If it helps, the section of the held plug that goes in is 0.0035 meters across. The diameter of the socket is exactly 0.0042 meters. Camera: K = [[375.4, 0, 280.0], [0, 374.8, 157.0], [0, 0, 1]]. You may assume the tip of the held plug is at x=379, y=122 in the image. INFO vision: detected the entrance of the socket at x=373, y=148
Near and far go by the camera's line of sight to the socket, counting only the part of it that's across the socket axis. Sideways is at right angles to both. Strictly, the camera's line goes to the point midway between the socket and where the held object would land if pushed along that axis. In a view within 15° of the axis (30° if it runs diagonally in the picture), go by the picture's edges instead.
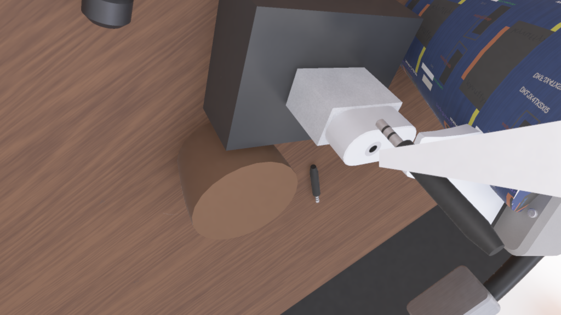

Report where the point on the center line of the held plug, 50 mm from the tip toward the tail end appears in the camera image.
x=483, y=235
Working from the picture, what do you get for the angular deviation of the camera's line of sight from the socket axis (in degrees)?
61 degrees
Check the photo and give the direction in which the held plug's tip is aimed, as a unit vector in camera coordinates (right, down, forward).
[-0.39, -0.67, 0.63]
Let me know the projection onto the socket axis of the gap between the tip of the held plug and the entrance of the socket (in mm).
10 mm
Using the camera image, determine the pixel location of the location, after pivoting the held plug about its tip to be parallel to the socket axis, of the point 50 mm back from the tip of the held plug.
x=489, y=234
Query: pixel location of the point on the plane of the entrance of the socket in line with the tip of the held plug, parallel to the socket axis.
x=362, y=105
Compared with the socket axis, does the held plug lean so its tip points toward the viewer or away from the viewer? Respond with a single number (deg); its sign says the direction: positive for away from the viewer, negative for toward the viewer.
3
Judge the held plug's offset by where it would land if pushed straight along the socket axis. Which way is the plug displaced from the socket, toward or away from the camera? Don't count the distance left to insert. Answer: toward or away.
toward
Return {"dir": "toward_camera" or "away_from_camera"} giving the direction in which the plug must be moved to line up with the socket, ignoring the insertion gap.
{"dir": "away_from_camera"}
